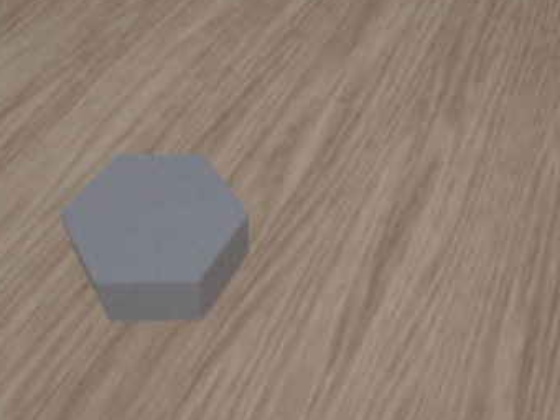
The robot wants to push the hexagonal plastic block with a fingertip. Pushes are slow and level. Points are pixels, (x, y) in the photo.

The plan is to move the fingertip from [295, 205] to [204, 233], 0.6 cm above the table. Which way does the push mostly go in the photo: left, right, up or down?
left

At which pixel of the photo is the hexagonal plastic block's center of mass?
[159, 235]

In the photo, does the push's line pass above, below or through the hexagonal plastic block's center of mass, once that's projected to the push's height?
Through it

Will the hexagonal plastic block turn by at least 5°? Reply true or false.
false
